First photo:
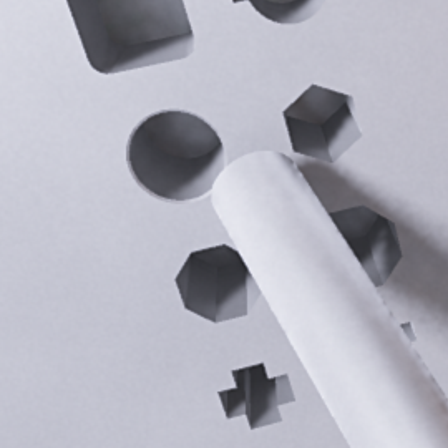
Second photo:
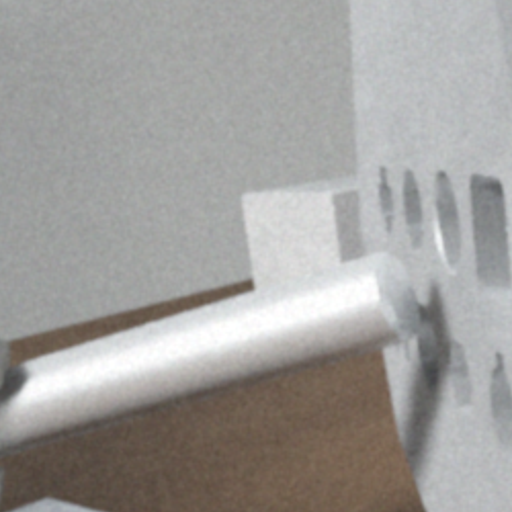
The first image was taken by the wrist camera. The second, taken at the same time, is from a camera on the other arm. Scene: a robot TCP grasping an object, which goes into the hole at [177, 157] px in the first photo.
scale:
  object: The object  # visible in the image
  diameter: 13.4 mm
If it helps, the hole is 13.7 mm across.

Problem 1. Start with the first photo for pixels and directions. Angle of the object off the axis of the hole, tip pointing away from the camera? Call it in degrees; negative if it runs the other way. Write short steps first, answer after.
Tip at (252, 182)
50 mm back along its center line: (410, 441)
If it were straight, that would be at (260, 318)
The difference has a component of 147.5 px further from the camera
At about 7.9 px/mm, that's 147.5 / 7.9 = 18.7 mm
Its back end leans asin(18.7 / 50) = 22° that way, so its tip points nearer to the camera
Final answer: -22
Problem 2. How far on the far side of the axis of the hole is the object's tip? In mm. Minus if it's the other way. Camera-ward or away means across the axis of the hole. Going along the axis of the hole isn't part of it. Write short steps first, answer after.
The first photo: tip at (252, 182), hole at (177, 157)
The second photo: tip at (402, 294), hole at (446, 223)
Let g be the gap along the axis, d the offset away from the first photo's camera, and s the offset to the right in the first photo
s ≈ 10.9 mm
In the first photo it looks 1.1 mm out along the axis: 0.26 g + 0.96 d - 0.13 s = 1.1
In the second photo it looks 7.5 mm out along the axis: 0.97 g + 0.21 d + 0.11 s = 7.5
Solving: g = 6.3 mm, d = 0.9 mm
Final answer: 0.9
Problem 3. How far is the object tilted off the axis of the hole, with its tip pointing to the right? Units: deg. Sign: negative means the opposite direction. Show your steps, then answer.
Tip at (252, 182)
50 mm back along its center line: (410, 441)
If it were straight, that would be at (260, 318)
The difference has a component of 174.4 px to the right
At about 8.87 px/mm, that's 174.4 / 8.87 = 19.7 mm
Its back end leans asin(19.7 / 50) = 23° that way, so its tip points to the left
Final answer: -23
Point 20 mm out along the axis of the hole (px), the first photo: (169, 196)
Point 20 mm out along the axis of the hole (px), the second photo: (301, 238)
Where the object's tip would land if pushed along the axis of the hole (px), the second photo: (444, 289)
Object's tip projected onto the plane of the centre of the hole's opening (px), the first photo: (252, 170)
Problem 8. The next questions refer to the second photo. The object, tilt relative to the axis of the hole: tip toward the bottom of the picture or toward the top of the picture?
Up
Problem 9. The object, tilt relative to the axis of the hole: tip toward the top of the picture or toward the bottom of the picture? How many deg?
Up, 10°
